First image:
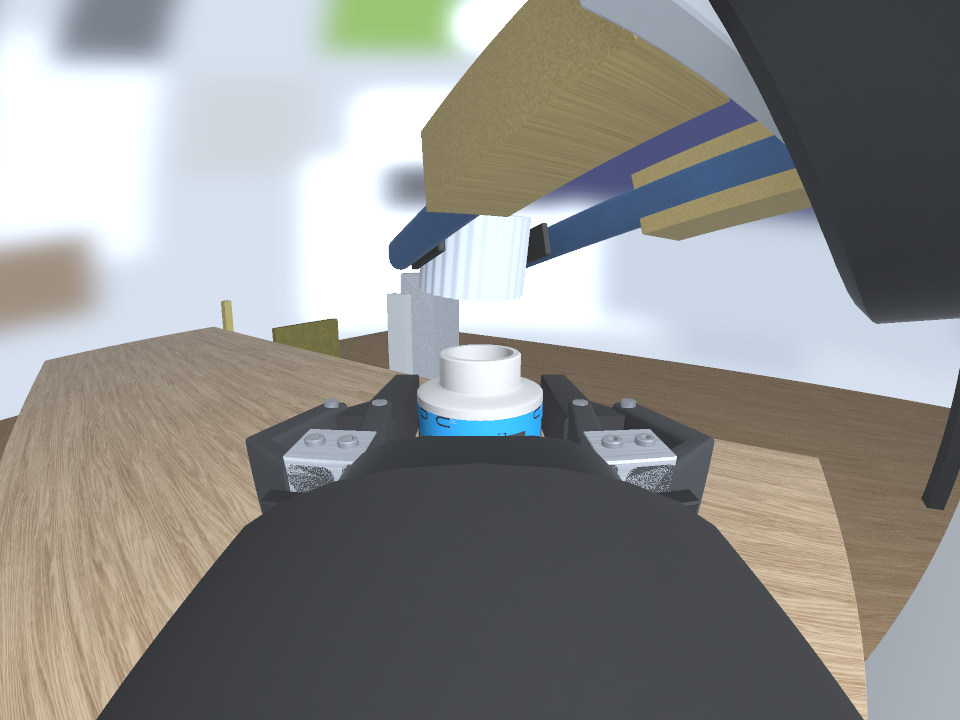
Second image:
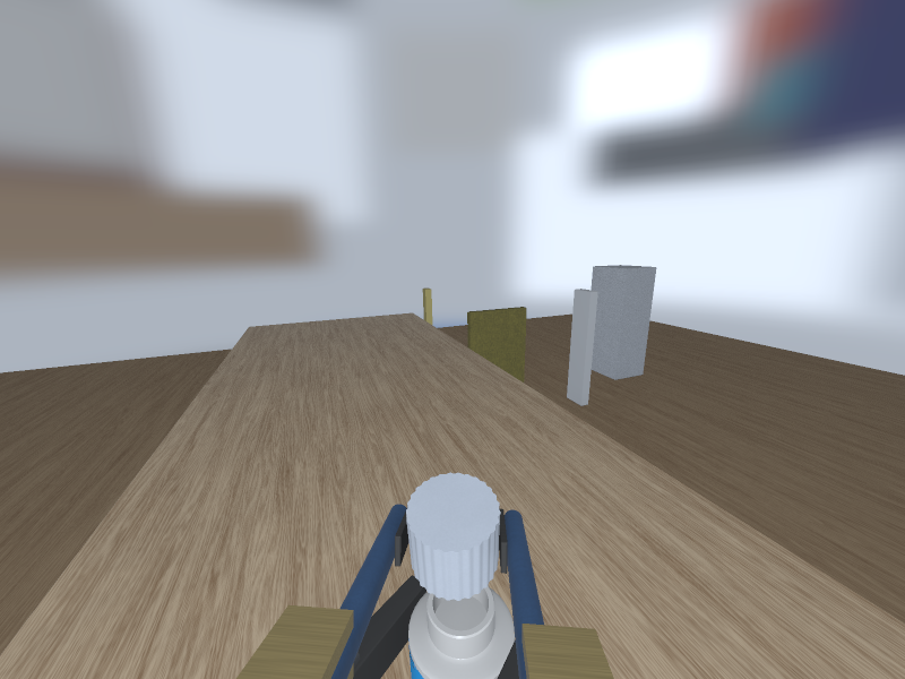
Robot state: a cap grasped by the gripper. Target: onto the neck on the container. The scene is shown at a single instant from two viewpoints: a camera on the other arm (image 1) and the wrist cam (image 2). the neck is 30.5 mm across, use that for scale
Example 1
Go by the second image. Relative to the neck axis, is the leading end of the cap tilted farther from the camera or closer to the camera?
farther

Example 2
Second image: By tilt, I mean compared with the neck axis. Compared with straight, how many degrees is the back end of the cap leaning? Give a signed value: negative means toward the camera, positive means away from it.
-9°

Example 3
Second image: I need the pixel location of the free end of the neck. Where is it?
[460, 601]

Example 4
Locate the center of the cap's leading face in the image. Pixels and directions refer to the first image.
[471, 289]

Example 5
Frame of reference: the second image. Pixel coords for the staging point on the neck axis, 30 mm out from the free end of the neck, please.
[459, 546]

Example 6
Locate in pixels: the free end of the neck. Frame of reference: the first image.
[480, 352]

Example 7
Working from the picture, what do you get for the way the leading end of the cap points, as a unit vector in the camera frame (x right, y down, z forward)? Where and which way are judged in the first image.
[-0.09, 0.93, 0.37]

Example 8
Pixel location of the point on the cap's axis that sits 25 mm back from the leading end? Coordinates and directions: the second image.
[453, 512]

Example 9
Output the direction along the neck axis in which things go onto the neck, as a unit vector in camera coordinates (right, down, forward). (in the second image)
[0.02, 0.97, 0.25]

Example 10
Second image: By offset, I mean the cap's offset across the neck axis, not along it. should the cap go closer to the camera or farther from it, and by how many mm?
closer to the camera, 3 mm

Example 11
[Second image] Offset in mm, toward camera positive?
-3 mm

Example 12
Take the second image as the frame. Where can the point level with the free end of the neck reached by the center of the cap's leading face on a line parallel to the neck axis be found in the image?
[455, 595]

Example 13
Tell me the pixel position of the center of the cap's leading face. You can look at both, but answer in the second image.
[454, 554]

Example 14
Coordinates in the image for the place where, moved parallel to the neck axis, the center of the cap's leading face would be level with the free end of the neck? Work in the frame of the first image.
[471, 351]
